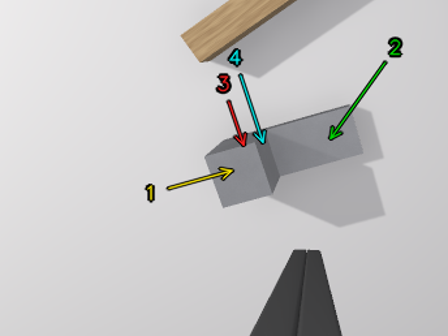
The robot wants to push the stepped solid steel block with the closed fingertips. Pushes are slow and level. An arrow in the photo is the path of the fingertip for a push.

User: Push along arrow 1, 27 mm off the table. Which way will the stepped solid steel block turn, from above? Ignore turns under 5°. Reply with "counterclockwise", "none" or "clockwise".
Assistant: none
